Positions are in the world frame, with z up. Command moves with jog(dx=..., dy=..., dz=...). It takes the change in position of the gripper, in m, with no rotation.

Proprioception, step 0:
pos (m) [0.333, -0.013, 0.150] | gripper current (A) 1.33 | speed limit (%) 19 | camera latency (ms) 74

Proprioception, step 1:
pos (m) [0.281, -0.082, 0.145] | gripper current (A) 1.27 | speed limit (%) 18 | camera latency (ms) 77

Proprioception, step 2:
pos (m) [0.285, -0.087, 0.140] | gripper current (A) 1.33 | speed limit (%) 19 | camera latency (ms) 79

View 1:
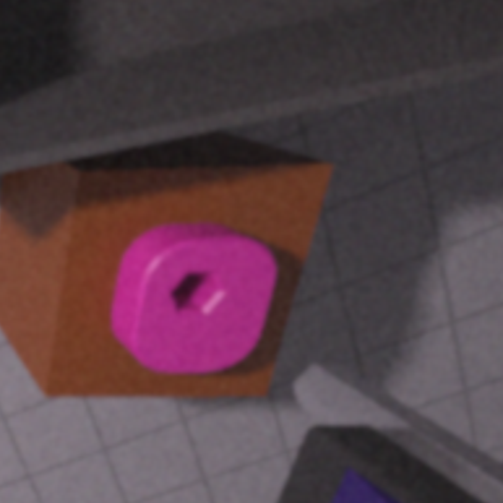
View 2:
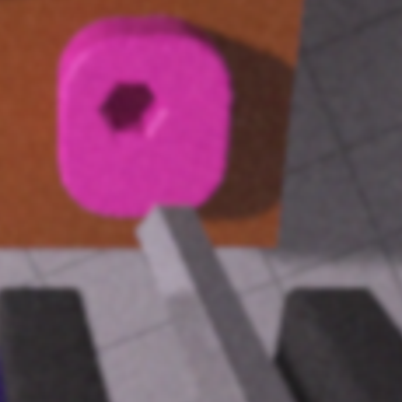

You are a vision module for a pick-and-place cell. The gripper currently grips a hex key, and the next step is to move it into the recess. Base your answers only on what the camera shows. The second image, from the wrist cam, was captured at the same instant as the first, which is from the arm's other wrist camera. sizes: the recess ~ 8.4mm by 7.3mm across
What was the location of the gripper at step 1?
[0.281, -0.082, 0.145]

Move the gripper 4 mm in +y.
jog(dx=0.000, dy=0.004, dz=0.000)

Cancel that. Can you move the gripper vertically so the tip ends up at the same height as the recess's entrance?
jog(dx=0.000, dy=0.000, dz=-0.035)
